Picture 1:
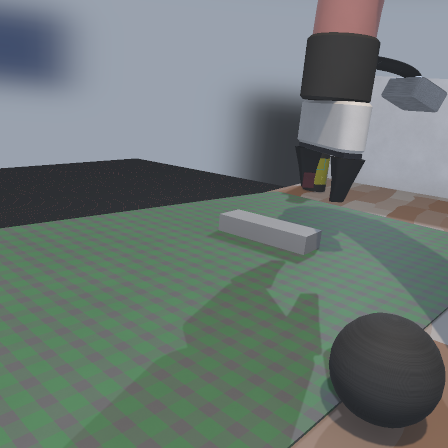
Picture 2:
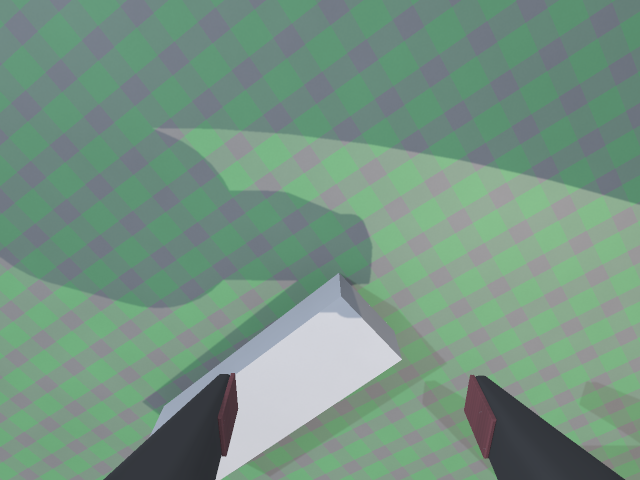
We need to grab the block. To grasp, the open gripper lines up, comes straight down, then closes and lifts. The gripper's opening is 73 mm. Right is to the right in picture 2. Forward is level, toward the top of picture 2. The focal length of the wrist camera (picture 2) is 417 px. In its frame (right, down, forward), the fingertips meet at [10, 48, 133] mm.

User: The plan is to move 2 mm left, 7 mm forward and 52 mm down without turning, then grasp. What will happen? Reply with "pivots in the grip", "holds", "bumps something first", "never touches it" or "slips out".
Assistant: slips out
